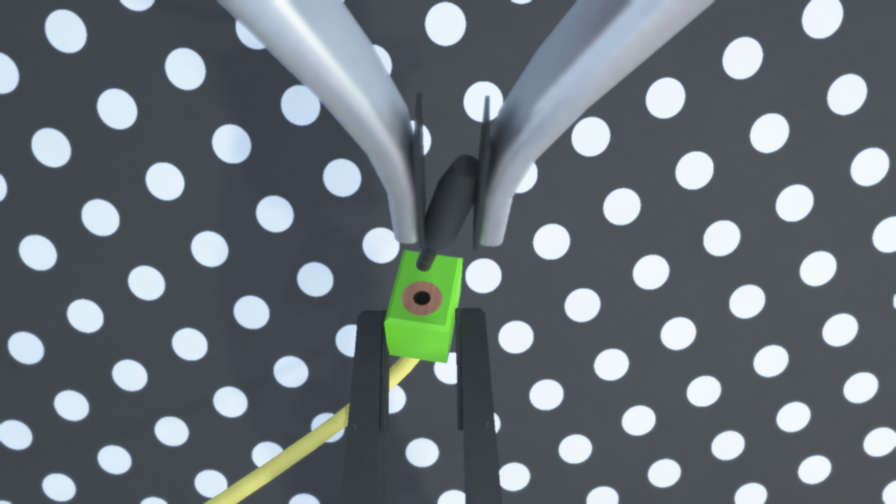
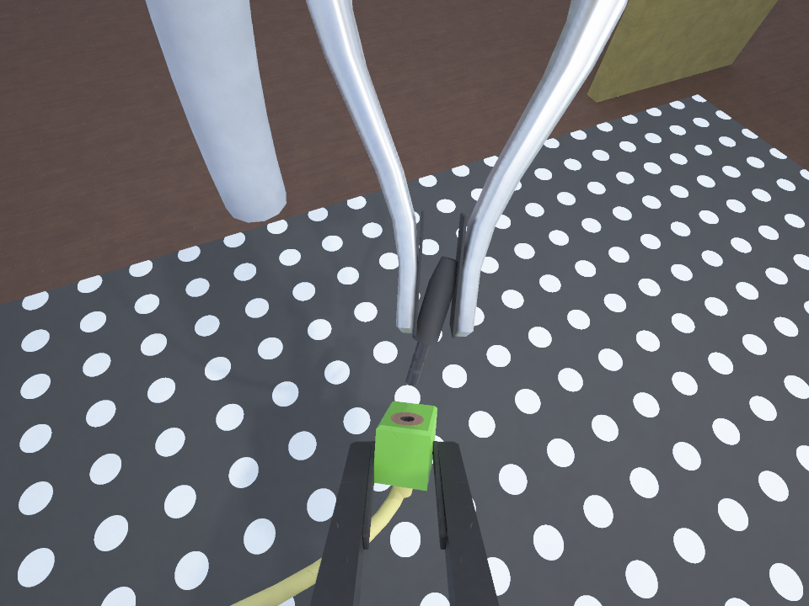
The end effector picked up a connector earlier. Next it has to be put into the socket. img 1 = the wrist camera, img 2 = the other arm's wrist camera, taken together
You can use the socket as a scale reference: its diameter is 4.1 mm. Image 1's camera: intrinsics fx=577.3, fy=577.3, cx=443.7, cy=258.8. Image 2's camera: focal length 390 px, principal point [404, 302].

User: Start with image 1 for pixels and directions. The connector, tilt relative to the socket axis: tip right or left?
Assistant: left
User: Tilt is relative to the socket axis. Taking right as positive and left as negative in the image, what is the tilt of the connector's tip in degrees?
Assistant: -12°
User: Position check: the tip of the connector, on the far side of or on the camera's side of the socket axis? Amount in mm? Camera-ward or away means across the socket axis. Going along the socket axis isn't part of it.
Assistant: far side, 2 mm
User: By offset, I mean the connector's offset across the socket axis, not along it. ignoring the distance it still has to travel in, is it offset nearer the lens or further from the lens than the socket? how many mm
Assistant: further from the lens, 2 mm
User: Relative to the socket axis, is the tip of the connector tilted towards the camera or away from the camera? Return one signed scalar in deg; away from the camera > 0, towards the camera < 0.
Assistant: 11
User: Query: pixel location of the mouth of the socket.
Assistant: [421, 298]
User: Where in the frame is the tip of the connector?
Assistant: [423, 265]
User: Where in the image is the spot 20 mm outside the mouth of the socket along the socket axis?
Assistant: [420, 243]
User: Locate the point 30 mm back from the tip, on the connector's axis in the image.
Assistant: [456, 190]
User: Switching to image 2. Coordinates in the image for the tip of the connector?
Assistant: [410, 383]
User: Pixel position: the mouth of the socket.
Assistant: [407, 418]
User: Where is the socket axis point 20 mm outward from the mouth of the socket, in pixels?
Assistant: [411, 349]
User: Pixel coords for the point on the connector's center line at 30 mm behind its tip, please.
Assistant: [441, 285]
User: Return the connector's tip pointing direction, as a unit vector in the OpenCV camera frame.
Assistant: [-0.27, 0.93, 0.26]
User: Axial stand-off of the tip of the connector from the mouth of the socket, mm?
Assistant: 10 mm
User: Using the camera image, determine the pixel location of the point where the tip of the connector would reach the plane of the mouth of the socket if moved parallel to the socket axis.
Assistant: [408, 415]
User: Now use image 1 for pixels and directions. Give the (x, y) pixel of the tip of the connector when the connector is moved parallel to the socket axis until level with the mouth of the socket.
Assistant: [423, 290]
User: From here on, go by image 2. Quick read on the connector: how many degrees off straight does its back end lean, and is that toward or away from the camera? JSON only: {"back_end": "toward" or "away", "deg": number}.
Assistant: {"back_end": "toward", "deg": 10}
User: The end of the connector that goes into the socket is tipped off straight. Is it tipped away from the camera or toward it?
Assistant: away
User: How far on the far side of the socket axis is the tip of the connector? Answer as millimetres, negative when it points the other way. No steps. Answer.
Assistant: 2
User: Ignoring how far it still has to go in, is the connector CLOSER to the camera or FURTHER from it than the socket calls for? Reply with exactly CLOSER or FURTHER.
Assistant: FURTHER
